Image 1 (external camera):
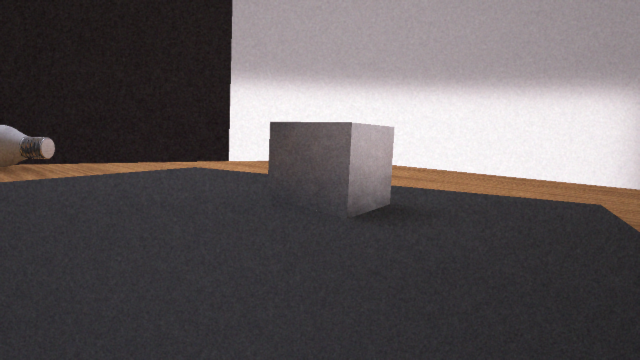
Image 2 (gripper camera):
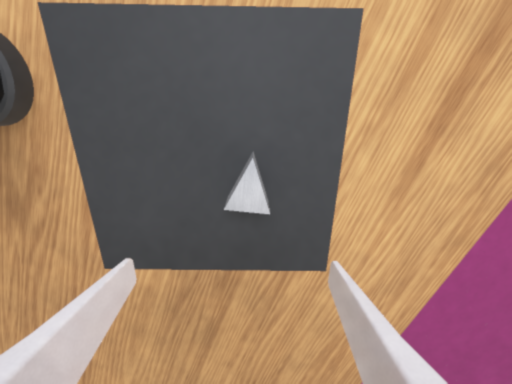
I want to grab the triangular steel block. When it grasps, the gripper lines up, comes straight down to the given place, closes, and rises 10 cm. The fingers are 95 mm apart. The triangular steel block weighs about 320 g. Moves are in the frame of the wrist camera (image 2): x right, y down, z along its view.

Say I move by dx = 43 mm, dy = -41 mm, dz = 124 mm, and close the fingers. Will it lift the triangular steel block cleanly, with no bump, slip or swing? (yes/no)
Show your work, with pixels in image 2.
Open fingertips: [240, 188] and [332, 189]
Their height above the table: 14 mm
Way in: a finger hits the triangular steel block at [238, 189].
Answer: no
